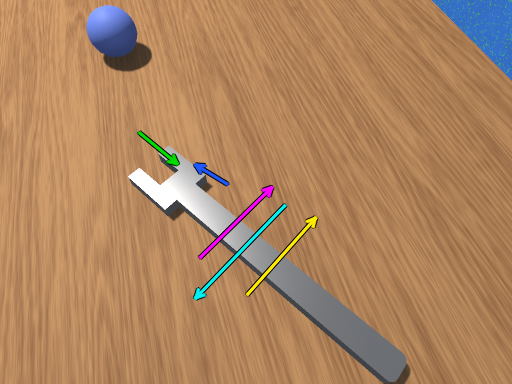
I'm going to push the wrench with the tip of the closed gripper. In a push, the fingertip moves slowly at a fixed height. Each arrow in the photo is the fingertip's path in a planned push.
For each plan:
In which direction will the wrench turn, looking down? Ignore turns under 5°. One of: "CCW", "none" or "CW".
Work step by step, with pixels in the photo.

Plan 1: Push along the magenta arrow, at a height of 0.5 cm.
Center of mass: (244, 243)
Path: (200, 257) to (271, 187)
Looking along the push, its line passes 1.7 cm left of the center of mass.
Pushing on the left turns it clockwise.
Answer: CW
